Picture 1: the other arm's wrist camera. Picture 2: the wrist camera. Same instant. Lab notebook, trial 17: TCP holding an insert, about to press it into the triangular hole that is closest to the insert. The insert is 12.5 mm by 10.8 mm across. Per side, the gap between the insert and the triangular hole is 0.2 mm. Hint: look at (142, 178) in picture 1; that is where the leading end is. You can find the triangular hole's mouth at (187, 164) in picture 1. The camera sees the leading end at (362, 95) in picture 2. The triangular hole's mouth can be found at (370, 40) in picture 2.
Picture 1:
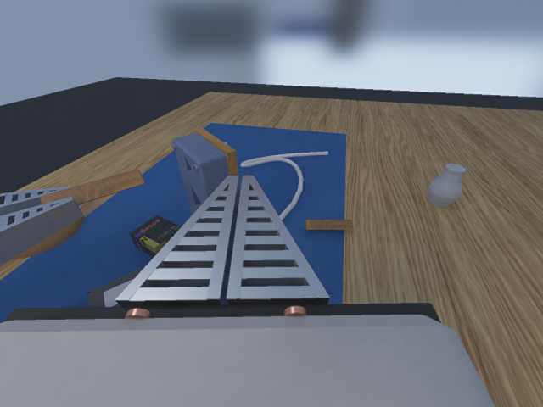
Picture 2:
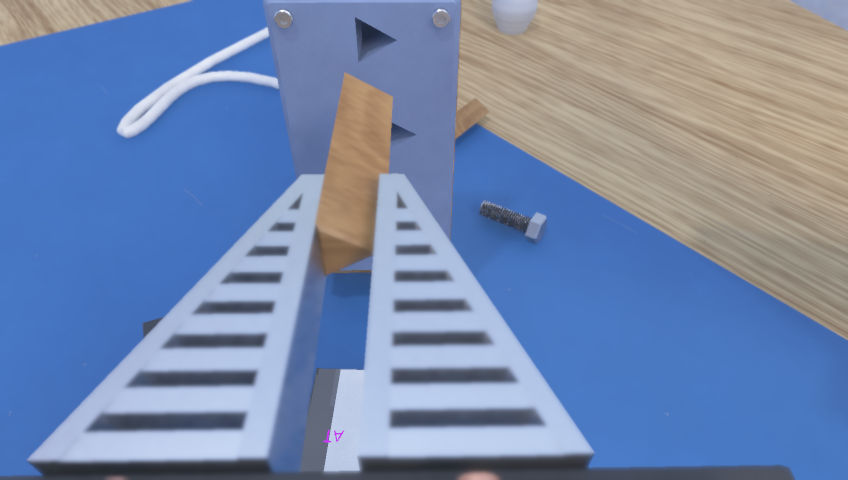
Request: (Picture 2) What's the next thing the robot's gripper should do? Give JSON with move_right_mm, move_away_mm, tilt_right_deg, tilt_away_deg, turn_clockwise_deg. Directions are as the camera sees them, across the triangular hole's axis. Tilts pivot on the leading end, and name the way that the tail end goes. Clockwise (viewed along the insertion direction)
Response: {"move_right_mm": 0.0, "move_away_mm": 0.0, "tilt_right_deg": 0, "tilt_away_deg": 0, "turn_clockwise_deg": 0}
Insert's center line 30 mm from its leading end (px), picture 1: (92, 193)
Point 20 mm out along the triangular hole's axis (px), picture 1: (160, 173)
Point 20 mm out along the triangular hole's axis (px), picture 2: (365, 72)
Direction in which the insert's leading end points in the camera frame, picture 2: [-0.01, -0.68, 0.74]
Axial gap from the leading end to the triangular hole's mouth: 31.8 mm
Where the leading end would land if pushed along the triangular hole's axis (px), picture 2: (370, 40)
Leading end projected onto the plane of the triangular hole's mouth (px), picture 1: (187, 164)
